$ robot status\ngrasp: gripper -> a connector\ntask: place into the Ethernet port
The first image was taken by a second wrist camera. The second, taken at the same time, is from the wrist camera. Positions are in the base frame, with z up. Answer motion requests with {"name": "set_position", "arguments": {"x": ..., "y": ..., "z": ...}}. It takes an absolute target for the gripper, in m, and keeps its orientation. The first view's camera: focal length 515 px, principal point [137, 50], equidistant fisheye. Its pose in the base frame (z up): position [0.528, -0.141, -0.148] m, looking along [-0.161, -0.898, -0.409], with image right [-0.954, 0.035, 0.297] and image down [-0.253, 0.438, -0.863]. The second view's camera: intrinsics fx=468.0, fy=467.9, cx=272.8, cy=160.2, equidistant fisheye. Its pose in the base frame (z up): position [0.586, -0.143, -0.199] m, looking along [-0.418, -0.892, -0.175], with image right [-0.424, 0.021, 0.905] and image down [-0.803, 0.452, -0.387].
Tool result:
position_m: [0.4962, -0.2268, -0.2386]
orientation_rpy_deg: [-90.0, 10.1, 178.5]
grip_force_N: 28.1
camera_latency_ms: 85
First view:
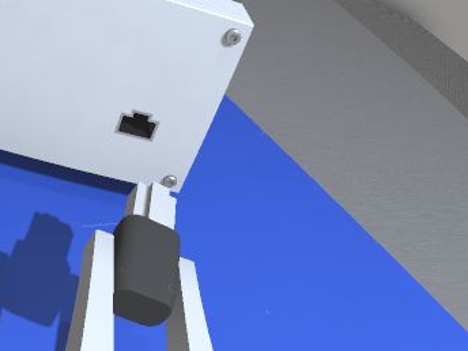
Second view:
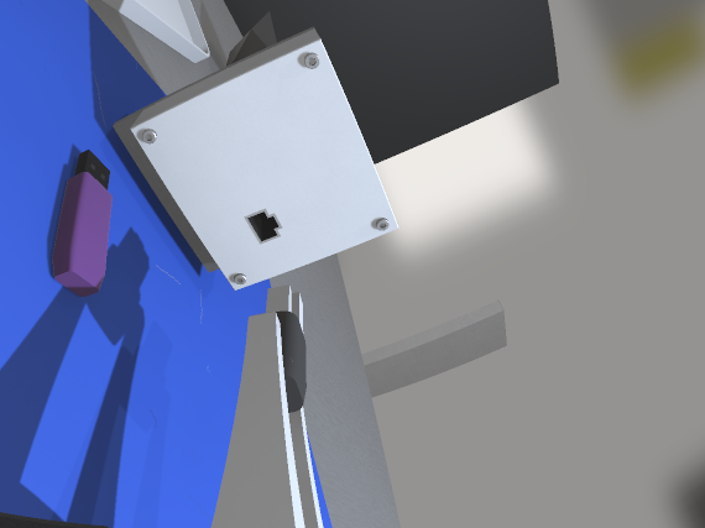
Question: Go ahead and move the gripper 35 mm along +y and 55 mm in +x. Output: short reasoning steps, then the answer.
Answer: Now at [0.4962, -0.2268, -0.2386]
Move by [0.0550, 0.0350, 0.0000]
x: 0.4962 + 0.0550 = 0.5512
y: -0.2268 + 0.0350 = -0.1918
z: -0.2386 + 0.0000 = -0.2386
Final answer: {"name": "set_position", "arguments": {"x": 0.5512, "y": -0.1918, "z": -0.2386}}
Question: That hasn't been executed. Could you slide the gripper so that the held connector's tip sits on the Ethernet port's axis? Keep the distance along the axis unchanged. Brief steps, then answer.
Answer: Now at [0.4962, -0.2268, -0.2386]
Move by [0.0018, 0.0000, -0.0066]
x: 0.4962 + 0.0018 = 0.4980
y: -0.2268 + 0.0000 = -0.2268
z: -0.2386 - 0.0066 = -0.2452
Final answer: {"name": "set_position", "arguments": {"x": 0.4980, "y": -0.2268, "z": -0.2452}}
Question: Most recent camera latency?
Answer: 85 ms
